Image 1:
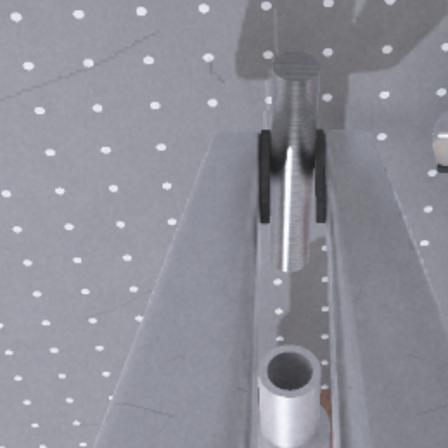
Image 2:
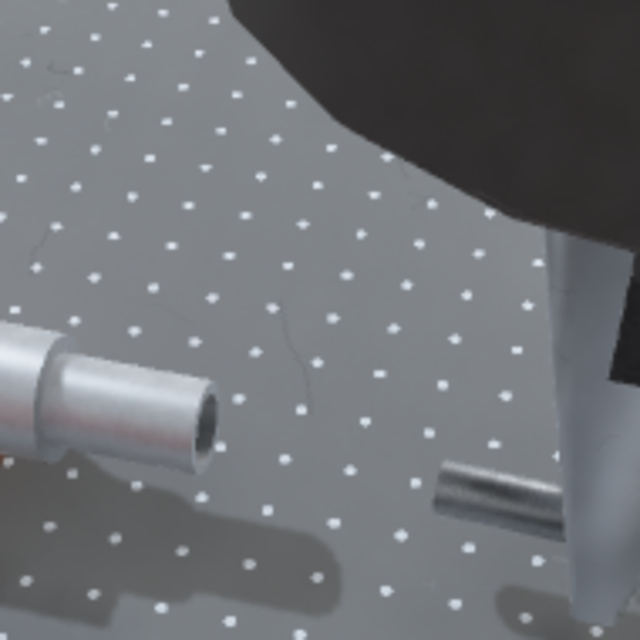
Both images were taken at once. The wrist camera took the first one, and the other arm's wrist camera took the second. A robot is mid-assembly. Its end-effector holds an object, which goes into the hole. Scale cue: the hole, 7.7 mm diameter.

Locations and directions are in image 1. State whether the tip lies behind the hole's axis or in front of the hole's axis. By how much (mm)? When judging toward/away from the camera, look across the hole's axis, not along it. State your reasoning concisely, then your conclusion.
Image 1: tip at (289, 256), hole at (289, 370)
Image 2: tip at (439, 486), hole at (206, 428)
Let g be the gap along the axis, d the offset away from image 1's camera, and s the offset to the right in image 1
s ≈ -0.1 mm
In image 1 it looks 16.9 mm out along the axis: 0.56 g + 0.83 d = 16.9
In image 2 it looks 26.4 mm out along the axis: 0.96 g + 0.2 d - 0.18 s = 26.4
Solving: g = 27.0 mm, d = 2.1 mm
Answer: 2.1 mm behind
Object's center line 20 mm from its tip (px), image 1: (292, 161)
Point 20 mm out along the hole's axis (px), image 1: (289, 296)
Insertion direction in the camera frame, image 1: [0.00, 0.71, 0.70]
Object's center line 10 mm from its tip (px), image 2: (526, 506)
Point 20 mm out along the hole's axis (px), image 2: (379, 462)
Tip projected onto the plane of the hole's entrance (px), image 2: (208, 441)
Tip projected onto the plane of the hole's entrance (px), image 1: (289, 360)
